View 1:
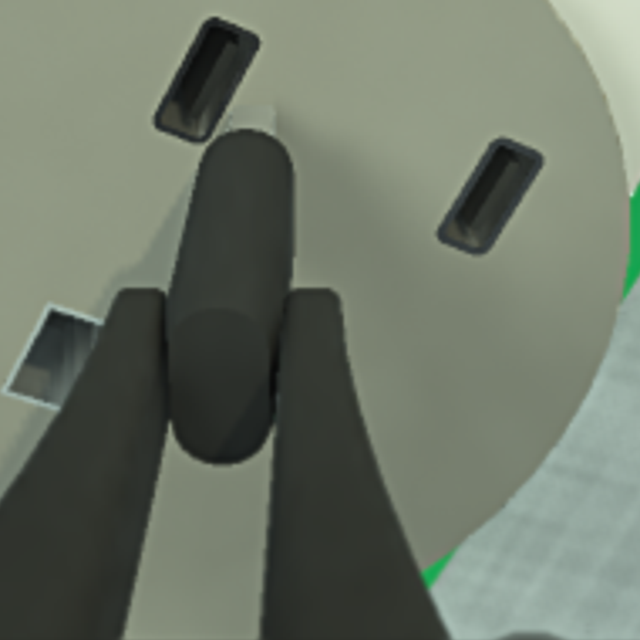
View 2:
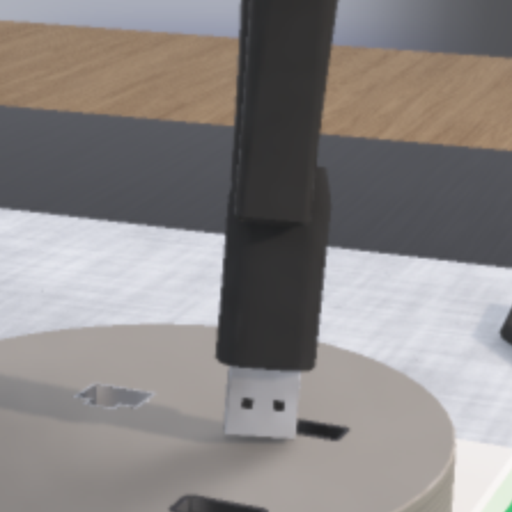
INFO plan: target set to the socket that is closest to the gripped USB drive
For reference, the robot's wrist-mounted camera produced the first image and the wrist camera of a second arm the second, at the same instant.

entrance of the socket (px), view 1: [206, 82]
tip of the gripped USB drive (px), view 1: [254, 157]
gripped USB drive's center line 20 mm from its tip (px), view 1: [242, 241]
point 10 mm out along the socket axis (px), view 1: [215, 126]
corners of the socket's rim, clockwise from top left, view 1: [211, 22], [254, 41], [201, 139], [158, 122]
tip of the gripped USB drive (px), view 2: [258, 434]
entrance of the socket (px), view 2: [307, 428]
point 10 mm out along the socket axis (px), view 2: [308, 374]
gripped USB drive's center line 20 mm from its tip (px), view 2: [269, 317]
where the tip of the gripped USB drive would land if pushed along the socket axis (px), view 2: [258, 440]
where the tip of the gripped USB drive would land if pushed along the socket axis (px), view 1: [253, 152]

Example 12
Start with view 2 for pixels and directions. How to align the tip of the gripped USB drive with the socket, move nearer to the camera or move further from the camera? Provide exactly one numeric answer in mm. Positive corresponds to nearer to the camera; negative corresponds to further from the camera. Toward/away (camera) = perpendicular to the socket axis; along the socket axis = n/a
-5.7

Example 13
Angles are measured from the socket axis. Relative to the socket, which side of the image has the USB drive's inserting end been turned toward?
Left

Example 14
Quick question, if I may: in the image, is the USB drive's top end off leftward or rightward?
It is off 4.9° rightward.

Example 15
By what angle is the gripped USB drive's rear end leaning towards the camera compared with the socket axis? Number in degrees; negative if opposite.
-10.9

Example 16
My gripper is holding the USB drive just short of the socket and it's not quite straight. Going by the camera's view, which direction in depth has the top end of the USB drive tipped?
Away from the camera

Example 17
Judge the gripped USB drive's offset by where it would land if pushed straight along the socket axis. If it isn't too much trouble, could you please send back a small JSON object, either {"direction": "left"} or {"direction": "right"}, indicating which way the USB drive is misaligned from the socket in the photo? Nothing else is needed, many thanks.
{"direction": "left"}

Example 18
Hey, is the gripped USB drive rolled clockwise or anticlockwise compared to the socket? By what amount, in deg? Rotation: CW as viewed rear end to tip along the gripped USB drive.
28.2° anticlockwise

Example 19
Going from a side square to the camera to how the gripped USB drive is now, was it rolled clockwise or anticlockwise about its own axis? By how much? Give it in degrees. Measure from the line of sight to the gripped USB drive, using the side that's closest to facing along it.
6.0° anticlockwise

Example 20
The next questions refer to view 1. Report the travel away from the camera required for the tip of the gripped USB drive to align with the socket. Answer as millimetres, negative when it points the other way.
-9.6
